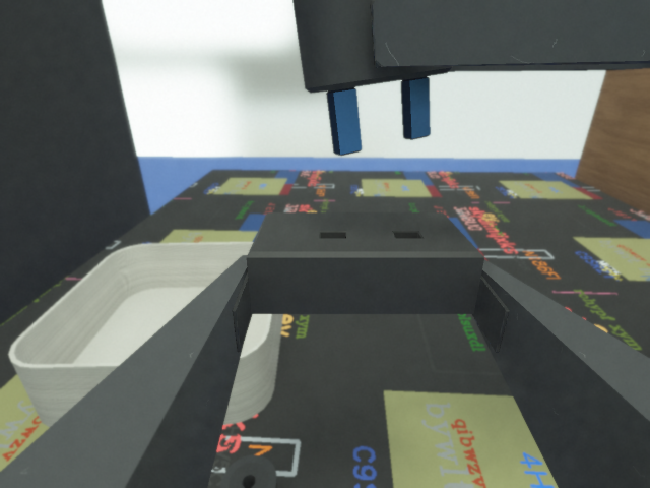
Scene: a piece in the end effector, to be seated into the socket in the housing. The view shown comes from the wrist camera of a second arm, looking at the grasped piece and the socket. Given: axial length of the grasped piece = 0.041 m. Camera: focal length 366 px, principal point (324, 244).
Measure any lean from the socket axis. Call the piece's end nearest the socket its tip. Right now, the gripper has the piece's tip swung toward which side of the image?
Right

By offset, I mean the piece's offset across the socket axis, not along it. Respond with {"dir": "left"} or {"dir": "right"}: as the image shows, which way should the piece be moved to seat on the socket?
{"dir": "left"}

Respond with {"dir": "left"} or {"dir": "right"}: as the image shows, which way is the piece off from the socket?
{"dir": "right"}
